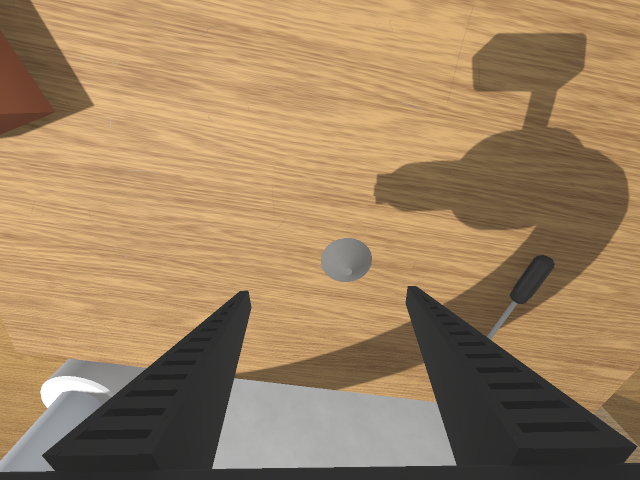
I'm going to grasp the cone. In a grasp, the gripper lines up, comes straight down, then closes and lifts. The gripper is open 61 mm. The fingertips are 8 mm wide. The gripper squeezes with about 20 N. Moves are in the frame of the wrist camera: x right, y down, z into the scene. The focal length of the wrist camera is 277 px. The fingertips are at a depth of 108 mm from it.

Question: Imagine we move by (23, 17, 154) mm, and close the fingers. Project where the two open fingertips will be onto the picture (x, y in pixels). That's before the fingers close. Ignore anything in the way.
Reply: (314, 282) and (379, 280)

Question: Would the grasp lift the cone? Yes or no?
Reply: No

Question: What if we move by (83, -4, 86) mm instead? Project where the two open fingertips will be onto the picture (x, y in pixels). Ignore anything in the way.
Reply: (399, 267) and (487, 264)

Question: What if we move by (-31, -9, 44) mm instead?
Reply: (213, 266) and (324, 263)
